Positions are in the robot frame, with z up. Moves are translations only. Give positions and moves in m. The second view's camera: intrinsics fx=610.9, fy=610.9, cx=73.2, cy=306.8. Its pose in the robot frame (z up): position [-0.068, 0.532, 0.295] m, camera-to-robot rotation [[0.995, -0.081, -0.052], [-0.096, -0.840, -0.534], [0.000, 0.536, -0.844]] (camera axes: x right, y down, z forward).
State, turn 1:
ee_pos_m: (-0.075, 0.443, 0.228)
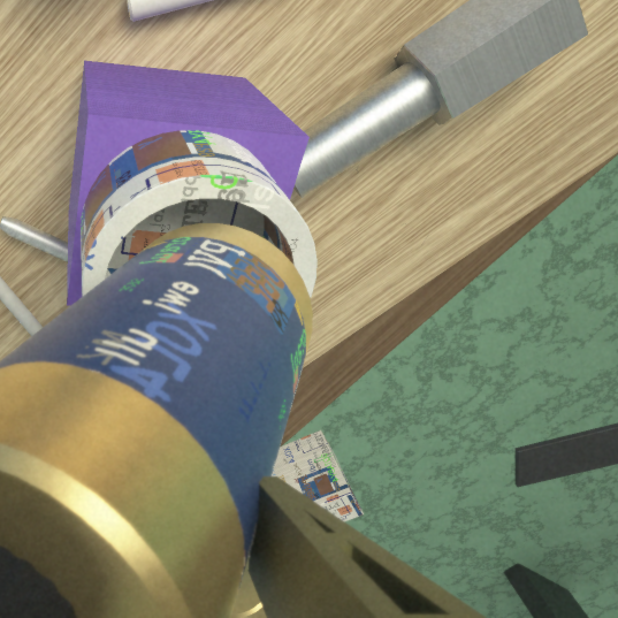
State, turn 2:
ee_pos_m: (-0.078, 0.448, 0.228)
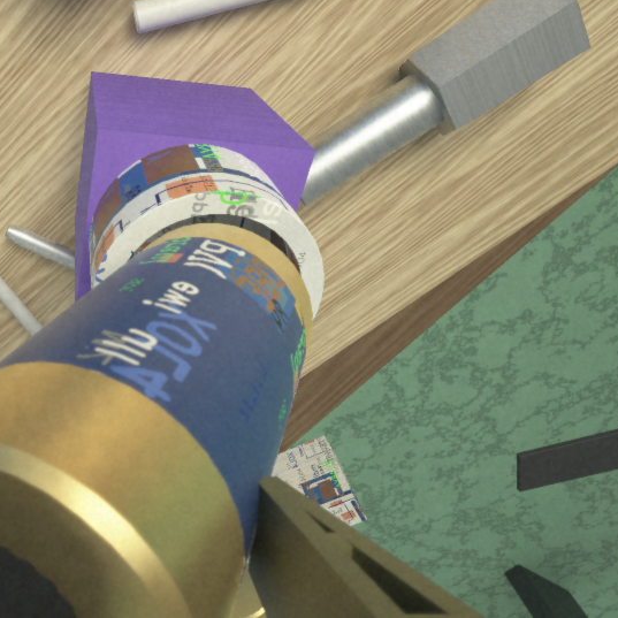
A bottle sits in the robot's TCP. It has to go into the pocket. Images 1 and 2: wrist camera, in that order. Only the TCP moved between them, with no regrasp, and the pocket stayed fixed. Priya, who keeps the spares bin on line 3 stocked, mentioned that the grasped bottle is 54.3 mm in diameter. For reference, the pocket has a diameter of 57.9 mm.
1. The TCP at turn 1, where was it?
(-0.075, 0.443, 0.228)
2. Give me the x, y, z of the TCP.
(-0.078, 0.448, 0.228)
